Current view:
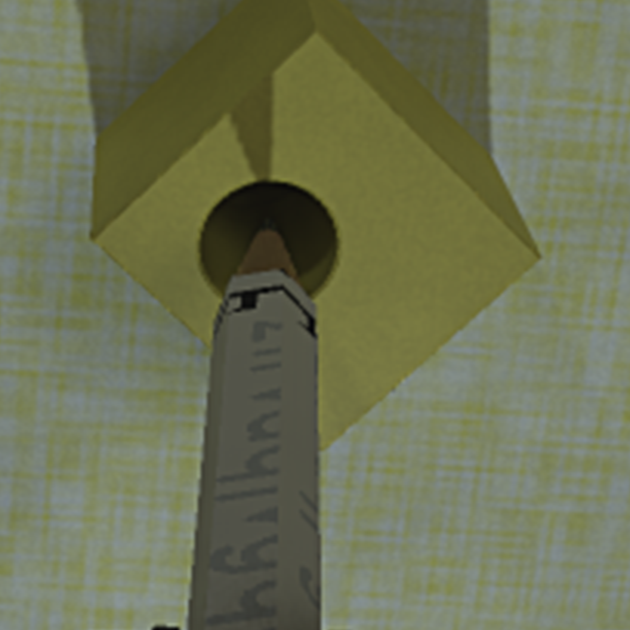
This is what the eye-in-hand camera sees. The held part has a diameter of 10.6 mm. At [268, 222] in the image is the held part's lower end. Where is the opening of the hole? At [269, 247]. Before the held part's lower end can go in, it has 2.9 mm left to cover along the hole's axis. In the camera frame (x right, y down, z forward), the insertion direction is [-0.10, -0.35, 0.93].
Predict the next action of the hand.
Swing the held part's back end 5° right, pivoting on its leading end. Shift the held part 4.1 mm away from the camera. Then guide it straight in.
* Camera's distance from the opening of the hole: 23.8 cm
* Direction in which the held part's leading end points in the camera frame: [-0.02, -0.39, 0.92]
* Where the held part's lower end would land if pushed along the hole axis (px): [267, 213]
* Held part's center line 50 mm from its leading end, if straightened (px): [302, 417]
